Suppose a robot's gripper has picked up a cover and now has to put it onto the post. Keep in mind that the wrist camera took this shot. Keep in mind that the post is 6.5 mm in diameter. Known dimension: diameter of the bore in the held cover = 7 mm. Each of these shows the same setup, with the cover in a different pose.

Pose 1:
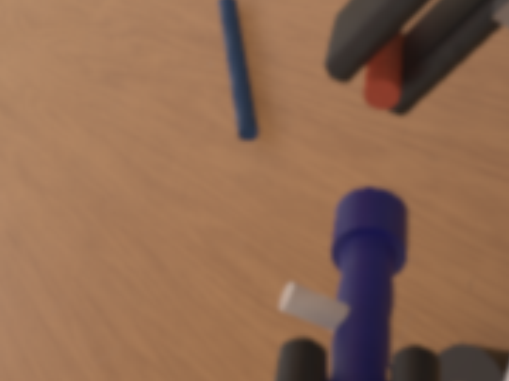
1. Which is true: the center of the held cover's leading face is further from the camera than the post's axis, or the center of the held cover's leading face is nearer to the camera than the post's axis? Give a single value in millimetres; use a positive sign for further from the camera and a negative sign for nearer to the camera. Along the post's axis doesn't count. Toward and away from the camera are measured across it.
5.2

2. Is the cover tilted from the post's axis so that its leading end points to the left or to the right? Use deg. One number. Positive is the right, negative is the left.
0

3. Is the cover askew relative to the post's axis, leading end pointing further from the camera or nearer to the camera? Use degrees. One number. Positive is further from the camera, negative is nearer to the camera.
1
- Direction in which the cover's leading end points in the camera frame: [0.05, -0.59, 0.81]

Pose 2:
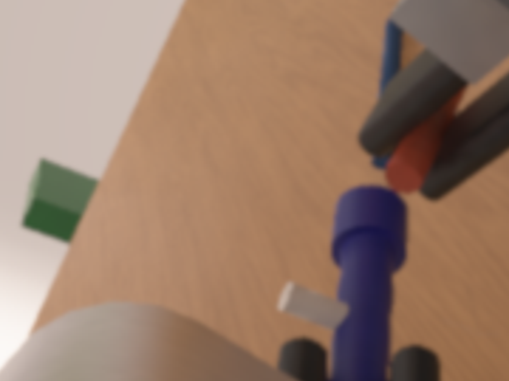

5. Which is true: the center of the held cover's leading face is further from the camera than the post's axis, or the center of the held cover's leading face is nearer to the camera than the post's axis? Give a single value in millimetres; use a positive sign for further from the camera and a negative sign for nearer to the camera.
0.8

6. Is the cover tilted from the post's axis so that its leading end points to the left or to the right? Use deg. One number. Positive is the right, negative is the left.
-15
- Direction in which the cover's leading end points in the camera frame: [0.05, -0.60, 0.79]

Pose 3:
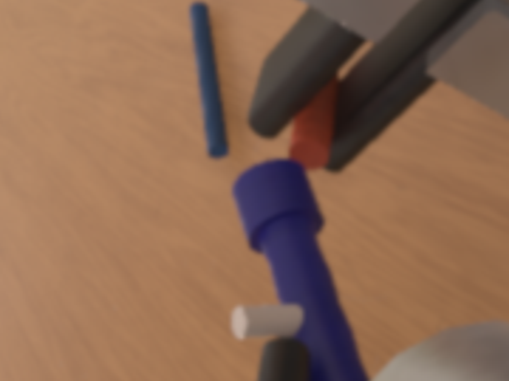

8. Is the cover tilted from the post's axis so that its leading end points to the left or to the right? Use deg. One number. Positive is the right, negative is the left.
-25

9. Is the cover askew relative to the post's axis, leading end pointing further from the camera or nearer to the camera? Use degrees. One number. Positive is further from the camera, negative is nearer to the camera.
-11
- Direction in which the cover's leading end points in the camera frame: [-0.33, -0.76, 0.56]

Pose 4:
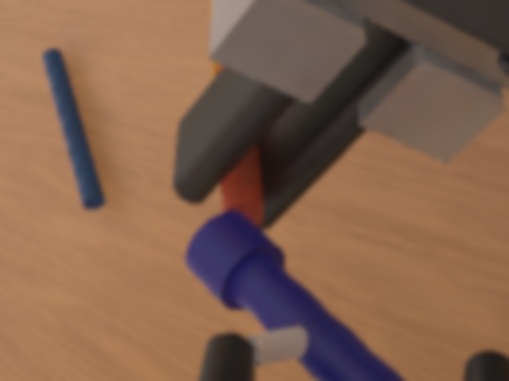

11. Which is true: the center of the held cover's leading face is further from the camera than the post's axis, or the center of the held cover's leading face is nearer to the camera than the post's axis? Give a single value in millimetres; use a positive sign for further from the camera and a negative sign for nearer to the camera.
1.0

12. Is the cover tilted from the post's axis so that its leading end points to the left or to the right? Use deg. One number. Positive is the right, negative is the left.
-33
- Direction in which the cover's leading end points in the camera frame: [-0.66, -0.48, 0.58]
